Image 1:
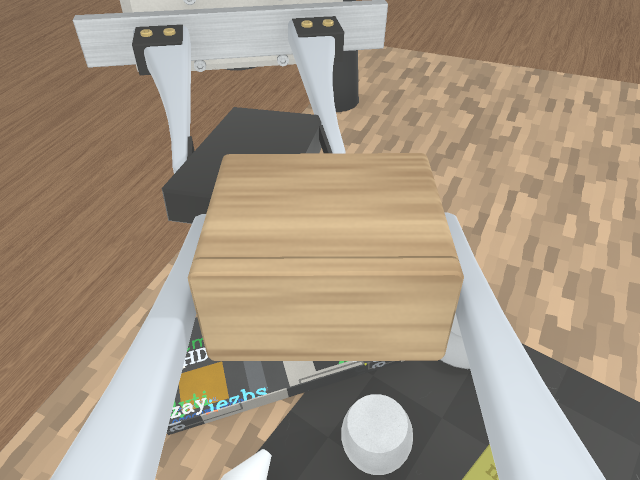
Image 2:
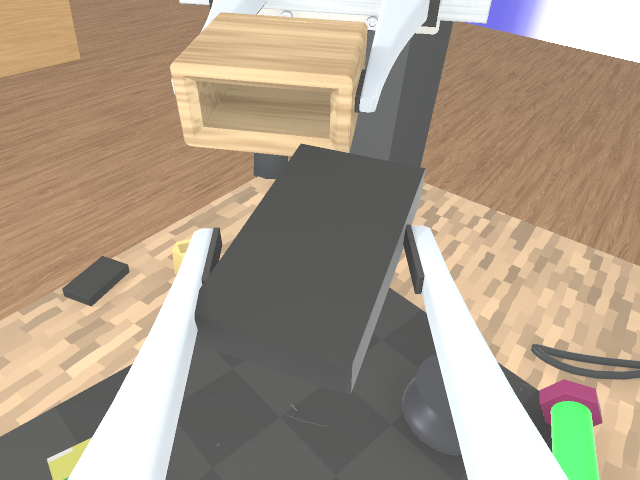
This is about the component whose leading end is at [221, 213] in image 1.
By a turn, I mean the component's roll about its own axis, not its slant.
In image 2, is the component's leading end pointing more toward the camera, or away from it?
Away
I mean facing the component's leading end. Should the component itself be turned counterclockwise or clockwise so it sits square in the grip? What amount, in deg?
1 degree counterclockwise
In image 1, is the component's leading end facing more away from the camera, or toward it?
Toward
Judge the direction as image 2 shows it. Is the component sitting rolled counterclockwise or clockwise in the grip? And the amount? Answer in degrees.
1 degree counterclockwise
